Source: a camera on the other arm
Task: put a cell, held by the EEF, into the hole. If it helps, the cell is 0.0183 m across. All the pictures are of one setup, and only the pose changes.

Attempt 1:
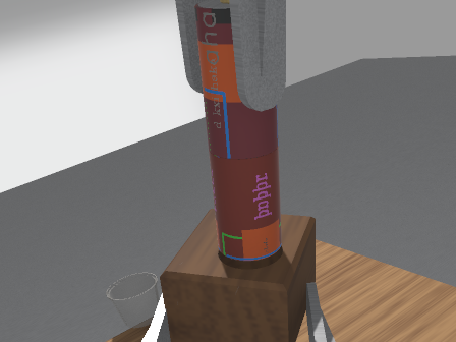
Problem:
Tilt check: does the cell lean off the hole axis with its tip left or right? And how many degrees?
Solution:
0 degrees

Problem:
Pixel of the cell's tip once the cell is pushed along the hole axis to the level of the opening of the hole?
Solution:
[250, 251]

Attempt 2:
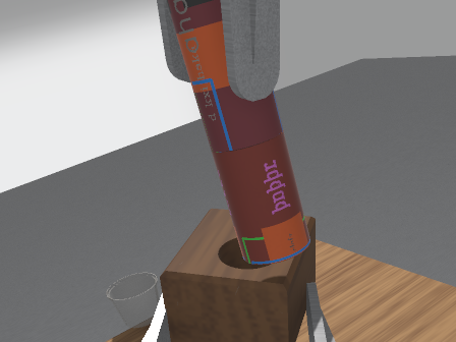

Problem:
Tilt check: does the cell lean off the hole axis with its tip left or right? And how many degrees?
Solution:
Right, 12 degrees

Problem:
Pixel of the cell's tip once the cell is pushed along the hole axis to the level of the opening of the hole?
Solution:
[277, 274]

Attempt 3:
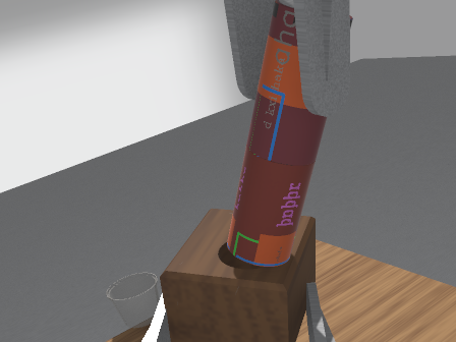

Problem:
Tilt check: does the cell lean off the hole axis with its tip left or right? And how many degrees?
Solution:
Left, 14 degrees

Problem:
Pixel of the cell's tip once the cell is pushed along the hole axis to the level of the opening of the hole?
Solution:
[258, 256]

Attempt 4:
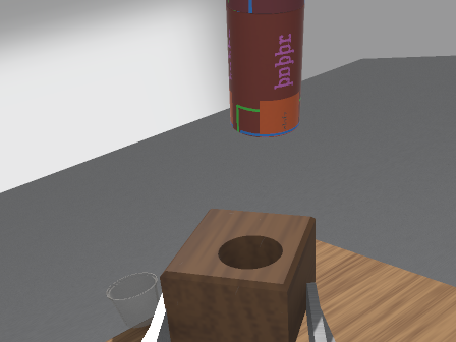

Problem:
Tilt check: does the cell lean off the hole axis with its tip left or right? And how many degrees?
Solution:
Left, 2 degrees

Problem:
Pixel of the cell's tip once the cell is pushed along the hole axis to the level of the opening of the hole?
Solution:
[270, 241]

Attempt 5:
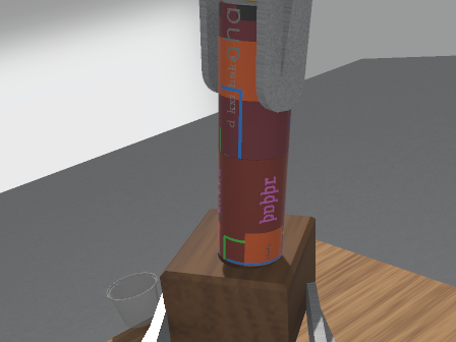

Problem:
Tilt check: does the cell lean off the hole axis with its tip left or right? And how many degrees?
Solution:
Left, 5 degrees

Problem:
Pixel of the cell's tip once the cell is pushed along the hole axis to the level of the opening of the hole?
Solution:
[250, 258]

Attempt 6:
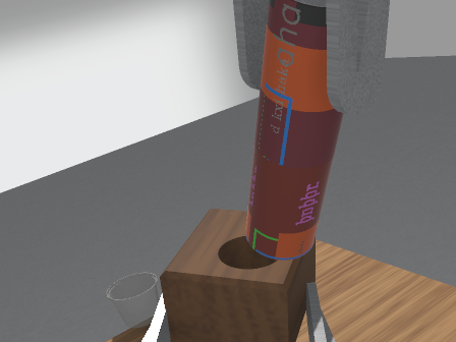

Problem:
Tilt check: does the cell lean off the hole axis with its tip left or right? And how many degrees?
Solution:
Left, 7 degrees

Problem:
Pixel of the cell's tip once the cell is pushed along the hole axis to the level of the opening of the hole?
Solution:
[281, 269]

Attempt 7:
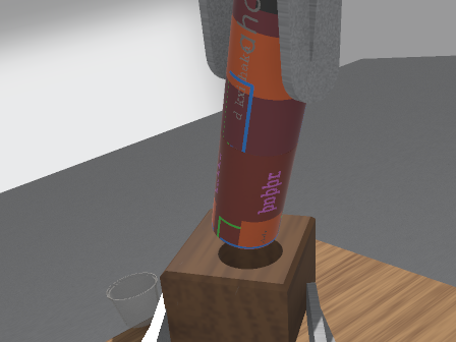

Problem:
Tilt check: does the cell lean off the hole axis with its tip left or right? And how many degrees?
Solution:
Left, 9 degrees

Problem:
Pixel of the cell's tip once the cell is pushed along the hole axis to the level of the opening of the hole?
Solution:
[247, 263]

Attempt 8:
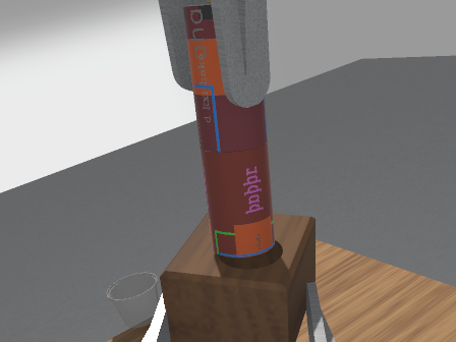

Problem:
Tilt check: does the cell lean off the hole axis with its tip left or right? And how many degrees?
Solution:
Right, 1 degree

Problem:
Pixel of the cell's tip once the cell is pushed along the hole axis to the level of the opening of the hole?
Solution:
[244, 249]
